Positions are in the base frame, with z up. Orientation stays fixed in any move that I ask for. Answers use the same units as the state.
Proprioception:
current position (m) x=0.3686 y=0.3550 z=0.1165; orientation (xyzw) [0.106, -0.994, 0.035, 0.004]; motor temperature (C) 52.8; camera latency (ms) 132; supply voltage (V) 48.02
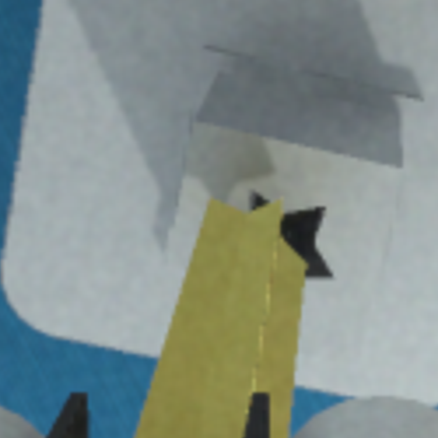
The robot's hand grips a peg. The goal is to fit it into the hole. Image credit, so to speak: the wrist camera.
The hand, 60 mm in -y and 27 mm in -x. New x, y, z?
x=0.3416 y=0.2950 z=0.1165
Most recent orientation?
[0.106, -0.994, 0.035, 0.004]
